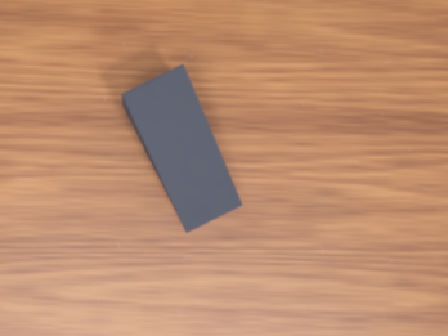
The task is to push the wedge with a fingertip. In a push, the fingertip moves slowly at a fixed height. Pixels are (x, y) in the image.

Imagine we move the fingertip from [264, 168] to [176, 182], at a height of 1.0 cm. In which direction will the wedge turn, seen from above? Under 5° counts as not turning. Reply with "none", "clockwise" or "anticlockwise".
clockwise
